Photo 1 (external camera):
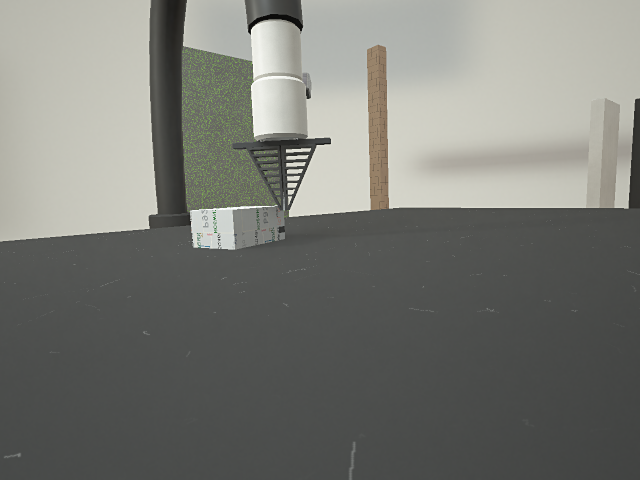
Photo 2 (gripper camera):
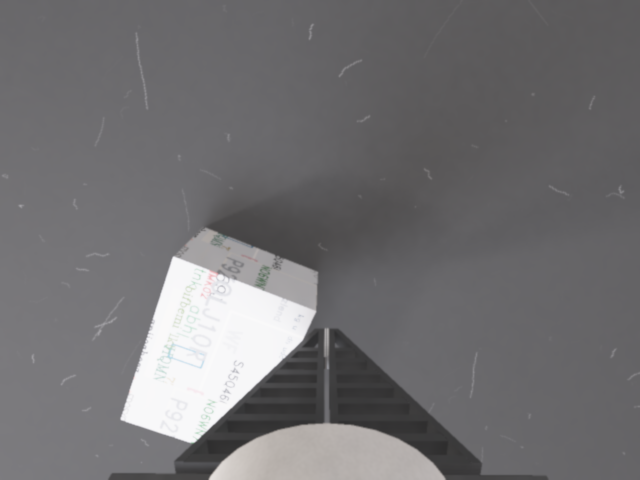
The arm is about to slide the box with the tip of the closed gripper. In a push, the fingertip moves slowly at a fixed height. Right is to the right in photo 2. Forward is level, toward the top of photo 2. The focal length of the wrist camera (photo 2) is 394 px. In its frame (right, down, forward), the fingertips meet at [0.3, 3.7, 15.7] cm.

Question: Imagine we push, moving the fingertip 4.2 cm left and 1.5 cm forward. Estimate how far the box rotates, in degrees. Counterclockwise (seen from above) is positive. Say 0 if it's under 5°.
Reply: 40

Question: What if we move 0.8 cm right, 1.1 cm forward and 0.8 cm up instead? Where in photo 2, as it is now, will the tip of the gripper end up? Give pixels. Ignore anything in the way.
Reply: [347, 321]

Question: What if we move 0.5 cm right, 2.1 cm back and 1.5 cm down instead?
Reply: [338, 356]

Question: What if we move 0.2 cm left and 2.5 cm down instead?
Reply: [322, 304]

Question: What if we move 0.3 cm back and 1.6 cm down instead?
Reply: [326, 319]

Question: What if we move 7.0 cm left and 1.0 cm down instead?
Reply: [160, 319]

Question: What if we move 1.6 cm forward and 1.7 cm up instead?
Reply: [326, 320]

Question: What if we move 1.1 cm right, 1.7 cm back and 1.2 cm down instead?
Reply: [352, 352]

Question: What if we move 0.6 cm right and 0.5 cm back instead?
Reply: [341, 344]
